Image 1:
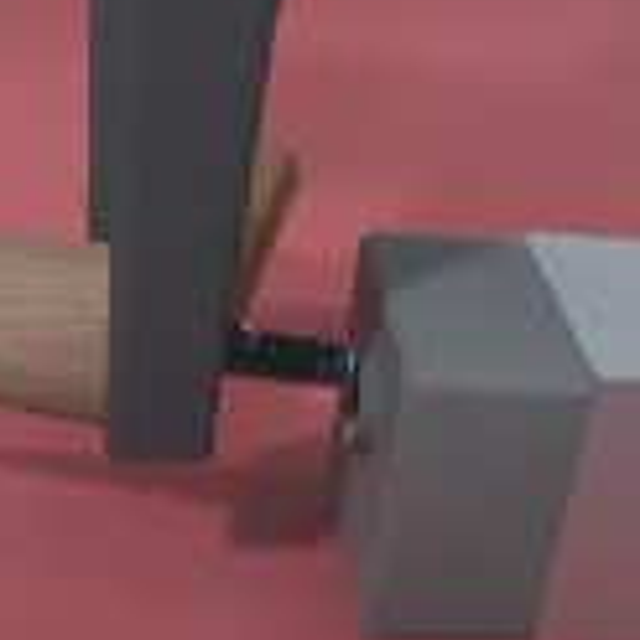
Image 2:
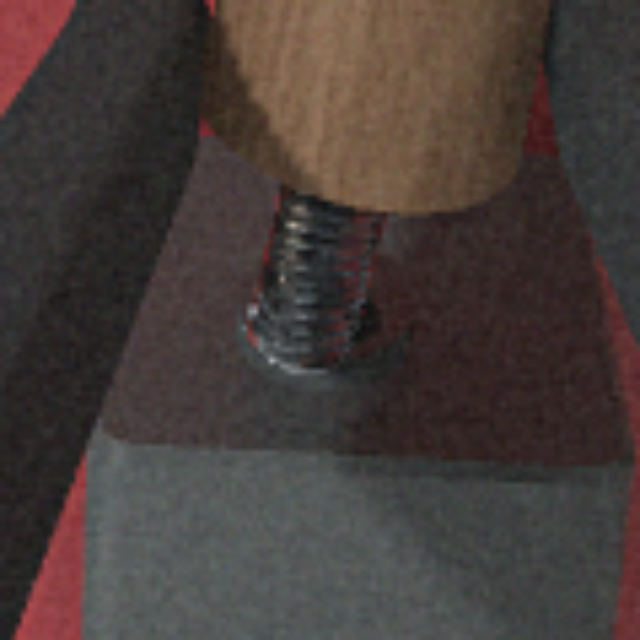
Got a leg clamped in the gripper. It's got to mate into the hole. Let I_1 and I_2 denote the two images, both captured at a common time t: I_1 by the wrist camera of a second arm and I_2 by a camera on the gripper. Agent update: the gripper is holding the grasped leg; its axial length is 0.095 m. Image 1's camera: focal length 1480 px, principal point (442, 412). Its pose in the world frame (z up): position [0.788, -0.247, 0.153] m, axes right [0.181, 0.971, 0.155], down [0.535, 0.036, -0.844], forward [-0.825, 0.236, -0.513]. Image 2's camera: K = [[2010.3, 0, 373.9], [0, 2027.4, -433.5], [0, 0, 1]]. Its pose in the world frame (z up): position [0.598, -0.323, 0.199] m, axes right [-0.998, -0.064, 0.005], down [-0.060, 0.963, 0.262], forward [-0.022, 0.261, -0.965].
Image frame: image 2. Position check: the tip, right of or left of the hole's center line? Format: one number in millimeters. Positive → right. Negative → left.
-2.3
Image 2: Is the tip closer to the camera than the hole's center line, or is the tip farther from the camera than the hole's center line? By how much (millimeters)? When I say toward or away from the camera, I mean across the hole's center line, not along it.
6.9 mm closer
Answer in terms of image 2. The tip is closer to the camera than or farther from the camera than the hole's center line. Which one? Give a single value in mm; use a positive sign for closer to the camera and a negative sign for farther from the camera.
6.9
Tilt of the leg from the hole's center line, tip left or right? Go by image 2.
left
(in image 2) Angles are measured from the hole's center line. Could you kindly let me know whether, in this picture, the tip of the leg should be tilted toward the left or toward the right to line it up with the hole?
The tip should be tilted toward the right.
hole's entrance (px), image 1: (350, 398)
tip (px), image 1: (352, 368)
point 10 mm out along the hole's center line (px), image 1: (286, 395)
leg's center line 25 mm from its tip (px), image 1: (187, 346)
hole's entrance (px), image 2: (325, 303)
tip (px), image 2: (297, 340)
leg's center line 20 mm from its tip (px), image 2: (347, 148)
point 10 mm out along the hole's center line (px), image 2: (331, 209)
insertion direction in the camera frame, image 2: [-0.06, 0.96, 0.26]
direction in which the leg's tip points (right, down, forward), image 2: [-0.23, 0.94, 0.26]
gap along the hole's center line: 0.9 mm
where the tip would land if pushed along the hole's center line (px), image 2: (297, 348)
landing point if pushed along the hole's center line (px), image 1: (358, 368)
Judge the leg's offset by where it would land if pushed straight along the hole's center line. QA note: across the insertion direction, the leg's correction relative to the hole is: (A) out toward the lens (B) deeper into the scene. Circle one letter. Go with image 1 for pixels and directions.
B
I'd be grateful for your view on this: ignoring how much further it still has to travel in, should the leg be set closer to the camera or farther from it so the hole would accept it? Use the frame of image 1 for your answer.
farther
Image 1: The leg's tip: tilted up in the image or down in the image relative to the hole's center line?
down
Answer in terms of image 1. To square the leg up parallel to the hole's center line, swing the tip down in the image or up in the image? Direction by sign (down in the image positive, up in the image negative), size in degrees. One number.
-5
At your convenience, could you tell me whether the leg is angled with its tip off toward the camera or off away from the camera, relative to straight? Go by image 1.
Toward
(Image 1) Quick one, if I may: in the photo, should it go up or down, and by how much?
Down, 4.6 mm
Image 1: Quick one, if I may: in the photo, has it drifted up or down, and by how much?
Up, 4.6 mm
